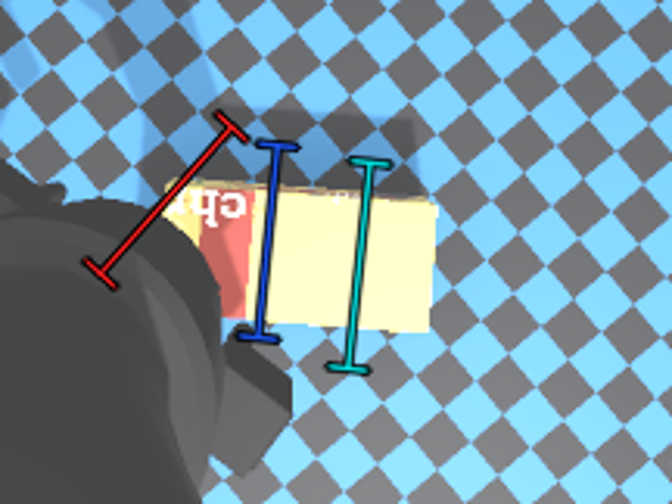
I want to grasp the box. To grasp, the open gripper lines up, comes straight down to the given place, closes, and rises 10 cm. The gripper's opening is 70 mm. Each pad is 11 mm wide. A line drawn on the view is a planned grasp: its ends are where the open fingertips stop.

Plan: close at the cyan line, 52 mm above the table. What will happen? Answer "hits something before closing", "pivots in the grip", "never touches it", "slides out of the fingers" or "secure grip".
never touches it
